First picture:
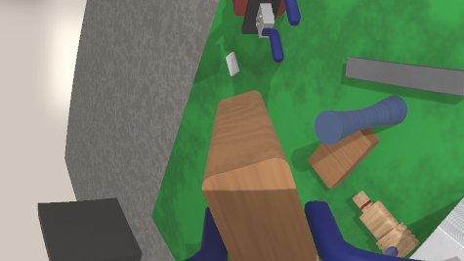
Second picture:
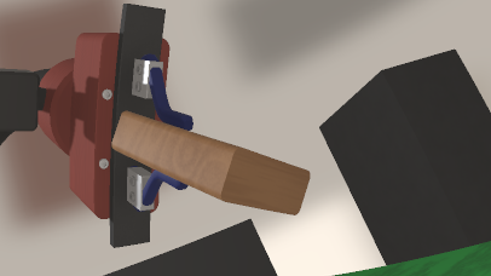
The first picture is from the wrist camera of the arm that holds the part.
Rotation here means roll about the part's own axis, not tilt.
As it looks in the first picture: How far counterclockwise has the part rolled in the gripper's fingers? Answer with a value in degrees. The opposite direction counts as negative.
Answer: 18
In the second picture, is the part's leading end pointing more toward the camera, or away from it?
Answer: toward
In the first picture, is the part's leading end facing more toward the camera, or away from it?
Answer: away
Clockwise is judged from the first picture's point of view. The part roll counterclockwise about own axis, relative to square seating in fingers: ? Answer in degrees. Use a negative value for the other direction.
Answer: 18
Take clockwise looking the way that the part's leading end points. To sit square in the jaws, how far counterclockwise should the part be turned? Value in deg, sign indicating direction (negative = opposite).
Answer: -18
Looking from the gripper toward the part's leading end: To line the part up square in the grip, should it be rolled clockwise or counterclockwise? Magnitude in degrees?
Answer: clockwise, 18°
